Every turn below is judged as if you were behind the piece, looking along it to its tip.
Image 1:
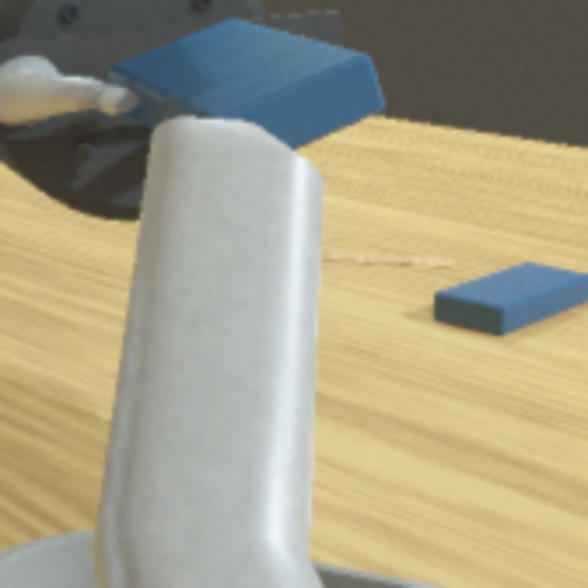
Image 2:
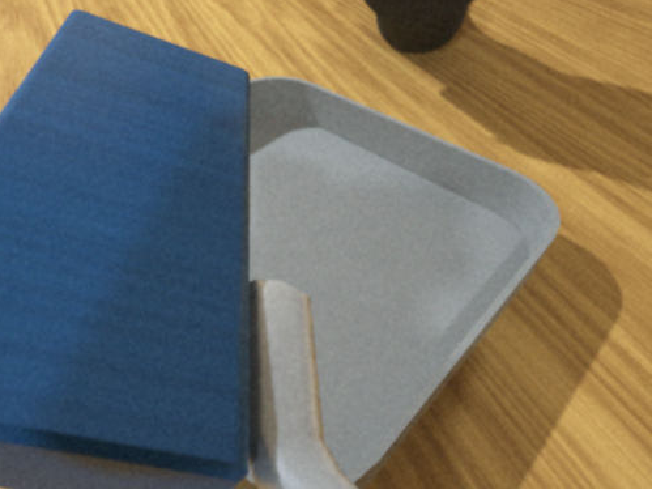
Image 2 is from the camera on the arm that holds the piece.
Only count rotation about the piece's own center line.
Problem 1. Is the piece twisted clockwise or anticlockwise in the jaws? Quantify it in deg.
Clockwise, 16°
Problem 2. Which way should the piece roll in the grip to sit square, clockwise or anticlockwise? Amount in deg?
Anticlockwise, 16°
